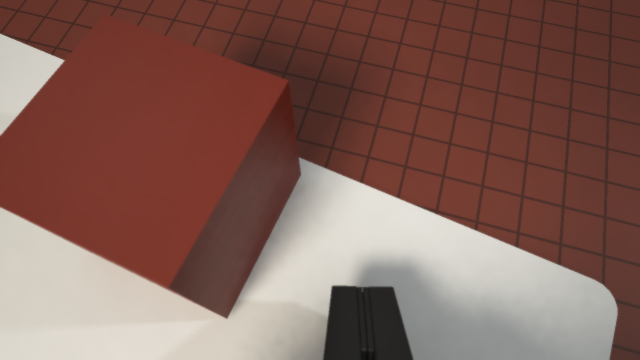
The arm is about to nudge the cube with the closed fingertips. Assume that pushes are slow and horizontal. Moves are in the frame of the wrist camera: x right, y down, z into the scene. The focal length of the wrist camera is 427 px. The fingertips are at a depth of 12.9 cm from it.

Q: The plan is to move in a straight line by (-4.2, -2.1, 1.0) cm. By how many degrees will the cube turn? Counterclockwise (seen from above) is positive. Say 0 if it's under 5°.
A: 0
